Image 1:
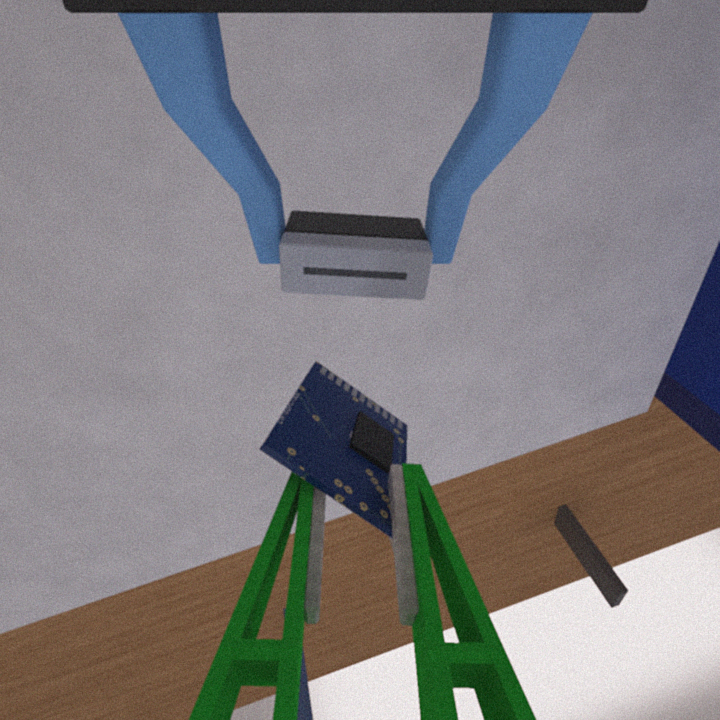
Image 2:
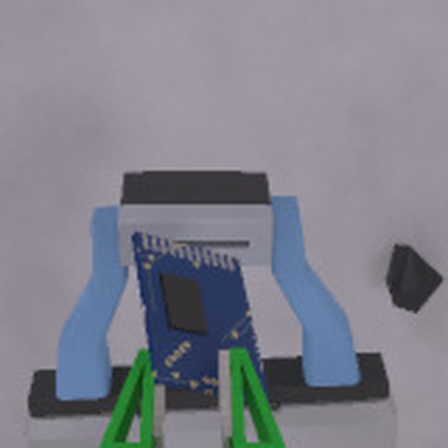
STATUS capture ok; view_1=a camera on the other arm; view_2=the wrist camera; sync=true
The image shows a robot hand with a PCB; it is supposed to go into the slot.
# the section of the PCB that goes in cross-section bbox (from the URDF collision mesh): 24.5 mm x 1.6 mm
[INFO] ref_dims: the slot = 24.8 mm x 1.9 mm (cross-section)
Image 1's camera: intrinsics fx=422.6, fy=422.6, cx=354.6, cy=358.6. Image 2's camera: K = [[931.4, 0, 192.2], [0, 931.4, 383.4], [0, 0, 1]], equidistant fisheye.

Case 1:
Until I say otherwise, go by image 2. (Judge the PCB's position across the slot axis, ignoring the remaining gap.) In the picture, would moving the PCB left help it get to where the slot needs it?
No

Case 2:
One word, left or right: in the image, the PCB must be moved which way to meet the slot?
right

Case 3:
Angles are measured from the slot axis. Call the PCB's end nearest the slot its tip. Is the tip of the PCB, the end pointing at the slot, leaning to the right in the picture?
No

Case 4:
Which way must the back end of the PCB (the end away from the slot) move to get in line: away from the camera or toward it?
Toward it

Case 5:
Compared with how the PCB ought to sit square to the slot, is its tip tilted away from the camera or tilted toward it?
Toward it

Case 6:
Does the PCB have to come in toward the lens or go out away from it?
out

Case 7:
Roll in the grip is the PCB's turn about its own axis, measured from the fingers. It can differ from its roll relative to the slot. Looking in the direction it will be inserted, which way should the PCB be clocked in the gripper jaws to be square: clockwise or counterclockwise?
Counterclockwise

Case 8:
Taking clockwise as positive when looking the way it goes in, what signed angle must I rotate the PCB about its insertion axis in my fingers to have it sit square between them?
-32°

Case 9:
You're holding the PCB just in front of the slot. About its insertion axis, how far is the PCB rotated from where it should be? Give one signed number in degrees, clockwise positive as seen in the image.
+30°
